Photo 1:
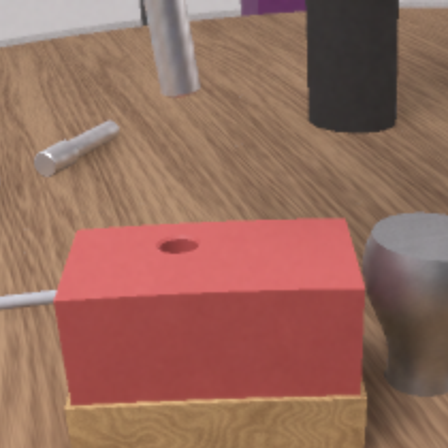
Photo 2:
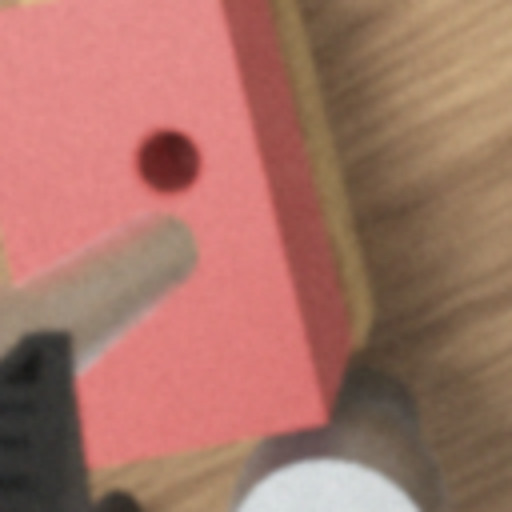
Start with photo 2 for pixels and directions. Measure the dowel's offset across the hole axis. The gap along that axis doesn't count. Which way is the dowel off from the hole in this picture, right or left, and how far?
Right, 13 mm
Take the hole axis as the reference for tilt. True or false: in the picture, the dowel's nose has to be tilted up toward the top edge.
True
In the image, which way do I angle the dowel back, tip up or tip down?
Tip up
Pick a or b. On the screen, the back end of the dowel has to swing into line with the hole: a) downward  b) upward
a
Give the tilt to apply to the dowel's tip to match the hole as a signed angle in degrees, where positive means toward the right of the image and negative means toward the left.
-2°
